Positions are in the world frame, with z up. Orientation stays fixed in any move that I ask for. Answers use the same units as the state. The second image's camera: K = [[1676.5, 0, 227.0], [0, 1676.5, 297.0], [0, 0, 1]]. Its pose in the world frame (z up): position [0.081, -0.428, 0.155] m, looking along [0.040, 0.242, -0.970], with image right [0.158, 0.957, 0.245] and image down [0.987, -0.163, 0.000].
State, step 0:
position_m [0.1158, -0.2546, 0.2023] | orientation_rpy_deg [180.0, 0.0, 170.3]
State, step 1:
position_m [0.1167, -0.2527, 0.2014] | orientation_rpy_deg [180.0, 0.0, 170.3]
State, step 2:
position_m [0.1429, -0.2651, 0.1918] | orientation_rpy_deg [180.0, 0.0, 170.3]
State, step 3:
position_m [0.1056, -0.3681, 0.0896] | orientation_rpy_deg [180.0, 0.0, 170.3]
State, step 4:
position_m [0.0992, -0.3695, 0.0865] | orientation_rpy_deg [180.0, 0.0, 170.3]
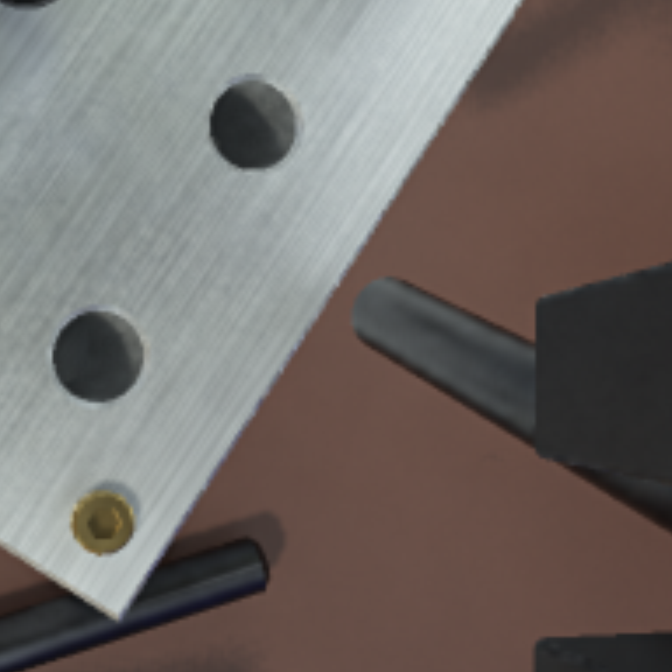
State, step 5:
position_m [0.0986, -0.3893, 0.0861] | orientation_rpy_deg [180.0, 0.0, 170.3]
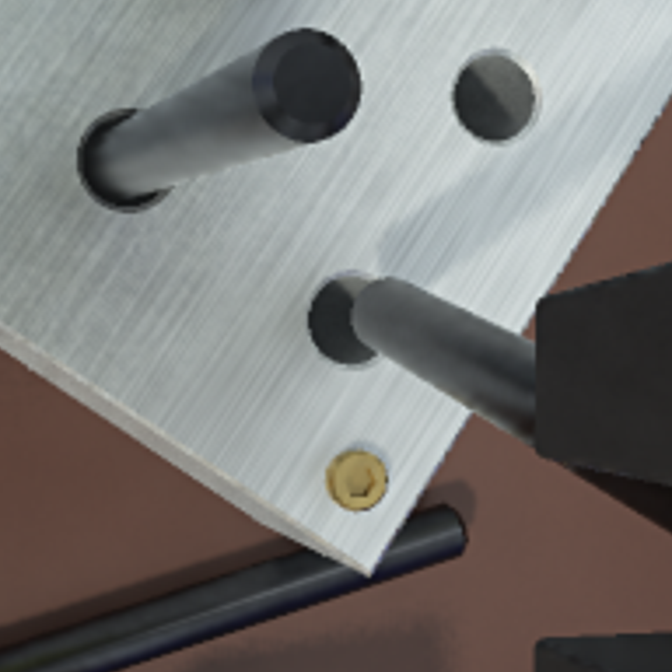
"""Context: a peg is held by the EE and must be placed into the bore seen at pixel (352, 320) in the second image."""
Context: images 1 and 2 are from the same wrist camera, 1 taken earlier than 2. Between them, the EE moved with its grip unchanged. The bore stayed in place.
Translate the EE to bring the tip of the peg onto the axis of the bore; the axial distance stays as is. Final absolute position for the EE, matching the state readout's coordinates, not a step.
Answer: [0.0993, -0.3894, 0.0861]
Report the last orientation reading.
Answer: [180.0, 0.0, 170.3]
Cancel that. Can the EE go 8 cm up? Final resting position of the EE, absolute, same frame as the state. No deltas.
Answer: [0.0986, -0.3893, 0.1661]
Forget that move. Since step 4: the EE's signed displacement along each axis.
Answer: [-0.0006, -0.0198, -0.0004]
